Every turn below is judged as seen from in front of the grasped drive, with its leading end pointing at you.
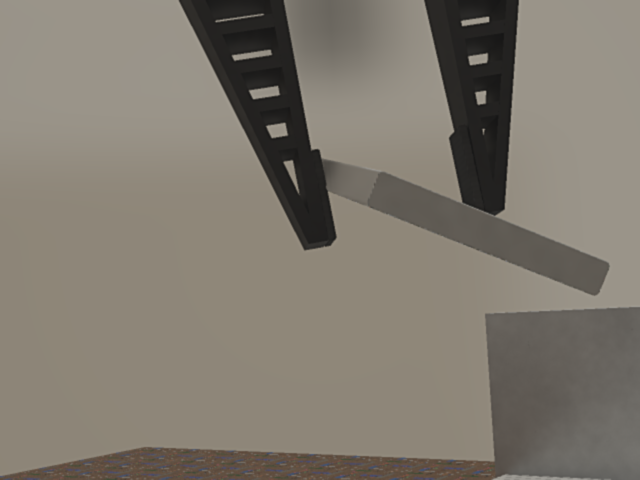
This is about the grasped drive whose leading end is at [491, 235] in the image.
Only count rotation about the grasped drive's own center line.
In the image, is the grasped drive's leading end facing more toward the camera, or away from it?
Toward
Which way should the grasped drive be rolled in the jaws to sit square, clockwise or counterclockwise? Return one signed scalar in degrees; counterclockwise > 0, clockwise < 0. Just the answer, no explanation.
30.8
